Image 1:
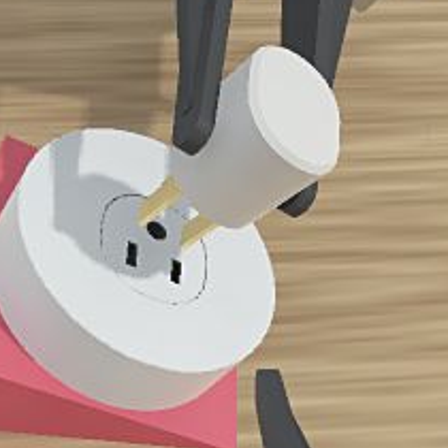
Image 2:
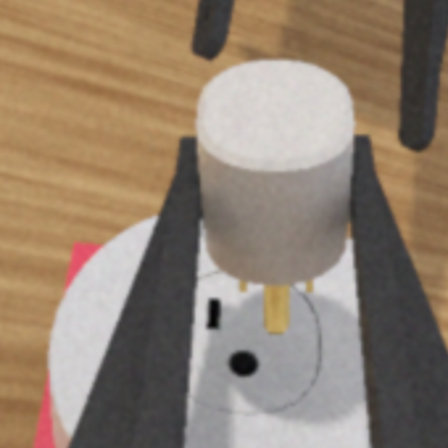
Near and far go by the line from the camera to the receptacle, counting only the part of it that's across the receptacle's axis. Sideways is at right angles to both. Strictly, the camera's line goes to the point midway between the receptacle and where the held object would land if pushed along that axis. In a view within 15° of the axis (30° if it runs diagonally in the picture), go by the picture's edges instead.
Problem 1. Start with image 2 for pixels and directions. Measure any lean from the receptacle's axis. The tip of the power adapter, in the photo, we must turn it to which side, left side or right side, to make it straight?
left
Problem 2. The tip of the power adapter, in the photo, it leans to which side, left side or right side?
right
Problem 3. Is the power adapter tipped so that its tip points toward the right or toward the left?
Its tip points toward the right.
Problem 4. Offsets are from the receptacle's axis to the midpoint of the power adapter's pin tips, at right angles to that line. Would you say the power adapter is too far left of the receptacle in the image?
No
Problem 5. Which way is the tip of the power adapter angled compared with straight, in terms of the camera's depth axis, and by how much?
Toward the camera, 5°
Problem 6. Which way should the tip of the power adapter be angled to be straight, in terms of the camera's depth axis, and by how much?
Away from the camera, 5°
